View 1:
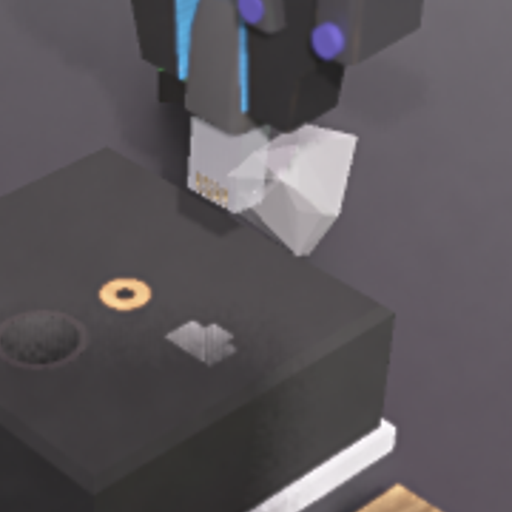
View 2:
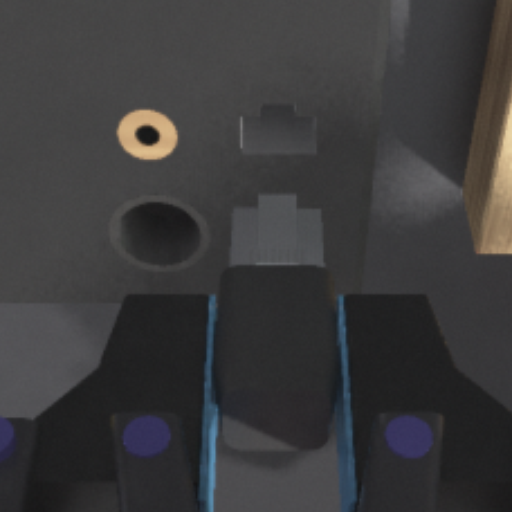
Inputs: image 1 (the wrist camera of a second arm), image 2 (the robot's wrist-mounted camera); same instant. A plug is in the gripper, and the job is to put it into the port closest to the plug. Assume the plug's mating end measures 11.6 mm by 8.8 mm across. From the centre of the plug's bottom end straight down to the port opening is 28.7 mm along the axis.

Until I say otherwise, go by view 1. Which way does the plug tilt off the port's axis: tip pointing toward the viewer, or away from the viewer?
Toward
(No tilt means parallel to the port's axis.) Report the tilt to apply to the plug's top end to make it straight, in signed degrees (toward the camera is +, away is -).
+3°
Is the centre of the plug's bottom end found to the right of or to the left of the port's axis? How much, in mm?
3.4 mm right
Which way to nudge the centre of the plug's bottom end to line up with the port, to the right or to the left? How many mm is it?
3.4 mm left
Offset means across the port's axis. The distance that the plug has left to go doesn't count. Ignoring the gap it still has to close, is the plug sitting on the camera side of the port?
No
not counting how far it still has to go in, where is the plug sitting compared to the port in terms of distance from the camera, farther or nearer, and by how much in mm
farther, 3.7 mm
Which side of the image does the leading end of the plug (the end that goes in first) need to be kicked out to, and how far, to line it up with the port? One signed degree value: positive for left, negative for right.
-3°
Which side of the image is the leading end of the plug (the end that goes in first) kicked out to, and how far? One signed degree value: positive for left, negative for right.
3°
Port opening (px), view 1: [201, 343]
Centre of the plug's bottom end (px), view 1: [224, 195]
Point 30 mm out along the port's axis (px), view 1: [204, 200]
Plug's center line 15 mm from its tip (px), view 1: [231, 113]
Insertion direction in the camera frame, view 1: [0.03, 0.71, 0.71]
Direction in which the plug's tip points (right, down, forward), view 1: [-0.03, 0.75, 0.67]
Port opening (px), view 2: [278, 135]
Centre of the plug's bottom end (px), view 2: [277, 227]
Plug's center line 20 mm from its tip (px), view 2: [276, 326]
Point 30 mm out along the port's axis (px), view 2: [278, 261]
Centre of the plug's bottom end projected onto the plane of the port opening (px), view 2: [276, 108]
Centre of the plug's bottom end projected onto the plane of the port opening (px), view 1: [220, 331]
